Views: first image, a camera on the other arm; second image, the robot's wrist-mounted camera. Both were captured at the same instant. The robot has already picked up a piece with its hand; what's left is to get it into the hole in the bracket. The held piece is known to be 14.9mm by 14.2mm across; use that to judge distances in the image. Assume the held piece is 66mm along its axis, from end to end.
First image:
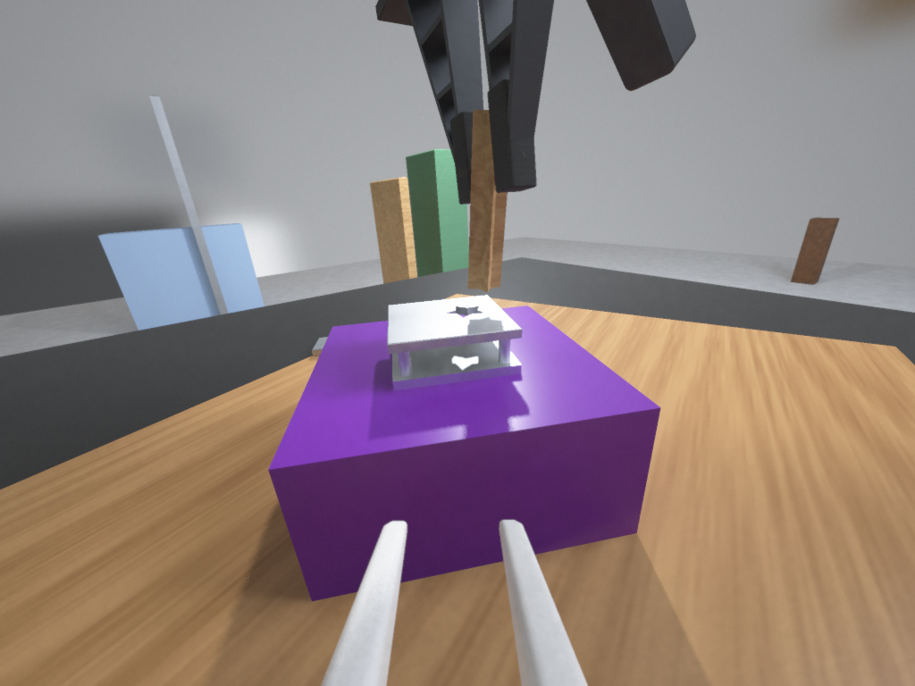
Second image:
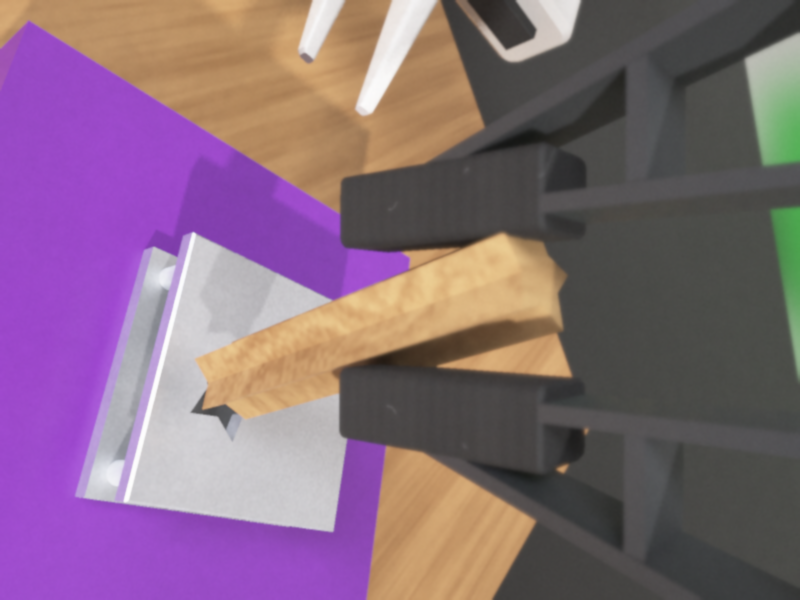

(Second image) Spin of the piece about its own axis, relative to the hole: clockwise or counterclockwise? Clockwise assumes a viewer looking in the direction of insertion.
counterclockwise
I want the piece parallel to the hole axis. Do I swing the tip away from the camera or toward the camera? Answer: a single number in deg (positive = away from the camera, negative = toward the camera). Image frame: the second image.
0
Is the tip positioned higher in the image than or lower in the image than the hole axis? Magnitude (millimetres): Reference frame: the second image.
2.5 mm higher
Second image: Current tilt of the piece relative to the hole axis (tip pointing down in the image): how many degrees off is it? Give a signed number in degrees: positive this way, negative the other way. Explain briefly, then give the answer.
Tip at (228, 381)
50 mm back along its center line: (438, 308)
If it were straight, that would be at (446, 358)
The difference has a component of 51.0 px up in the image
At about 7.27 px/mm, that's 51.0 / 7.27 = 7.0 mm
Its rear end leans asin(7.0 / 50) = 8° that way, so its tip points down in the image
So: 8
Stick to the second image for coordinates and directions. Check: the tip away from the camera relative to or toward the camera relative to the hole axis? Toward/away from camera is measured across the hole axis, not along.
toward
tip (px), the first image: (482, 286)
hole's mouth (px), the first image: (465, 311)
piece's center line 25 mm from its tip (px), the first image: (485, 228)
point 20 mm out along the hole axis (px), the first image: (463, 267)
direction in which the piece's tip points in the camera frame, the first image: [-0.01, 0.87, 0.49]
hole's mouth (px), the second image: (229, 393)
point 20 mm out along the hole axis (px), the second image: (294, 388)
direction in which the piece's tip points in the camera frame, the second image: [-0.74, 0.27, 0.62]
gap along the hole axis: 10.8 mm
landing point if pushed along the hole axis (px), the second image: (195, 384)
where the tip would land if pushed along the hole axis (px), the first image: (483, 309)
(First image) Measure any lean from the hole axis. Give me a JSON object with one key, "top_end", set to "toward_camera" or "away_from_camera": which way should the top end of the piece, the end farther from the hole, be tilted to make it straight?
{"top_end": "away_from_camera"}
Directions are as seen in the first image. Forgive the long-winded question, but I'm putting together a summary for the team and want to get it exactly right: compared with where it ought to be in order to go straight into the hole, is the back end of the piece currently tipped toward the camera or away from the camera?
Toward
